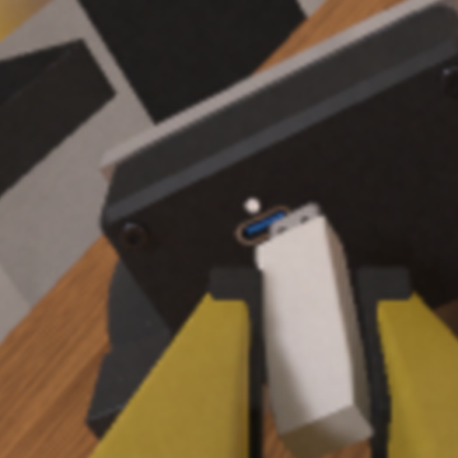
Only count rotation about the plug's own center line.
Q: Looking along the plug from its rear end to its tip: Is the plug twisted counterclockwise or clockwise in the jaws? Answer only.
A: Counterclockwise
